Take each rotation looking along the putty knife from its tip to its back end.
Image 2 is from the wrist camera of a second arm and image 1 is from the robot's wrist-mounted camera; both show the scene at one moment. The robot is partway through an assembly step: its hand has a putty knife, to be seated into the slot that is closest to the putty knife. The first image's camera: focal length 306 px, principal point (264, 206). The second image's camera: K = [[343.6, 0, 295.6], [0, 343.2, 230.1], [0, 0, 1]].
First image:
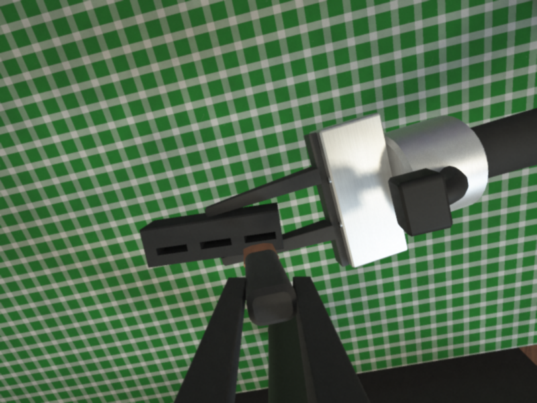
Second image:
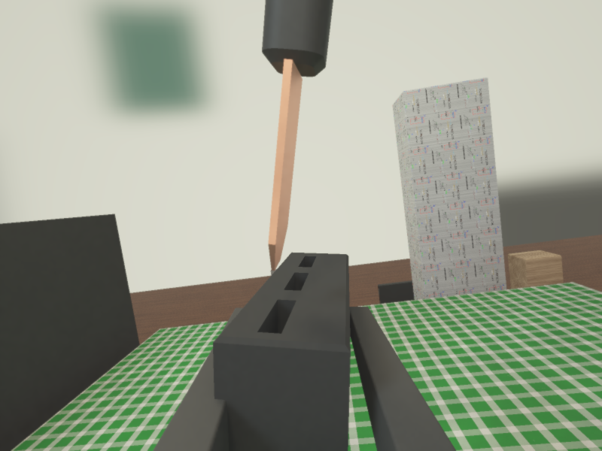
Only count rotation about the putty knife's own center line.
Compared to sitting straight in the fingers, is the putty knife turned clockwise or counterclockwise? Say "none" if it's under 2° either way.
Clockwise
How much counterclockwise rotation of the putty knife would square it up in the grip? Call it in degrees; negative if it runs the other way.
10
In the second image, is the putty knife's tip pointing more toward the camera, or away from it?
Away
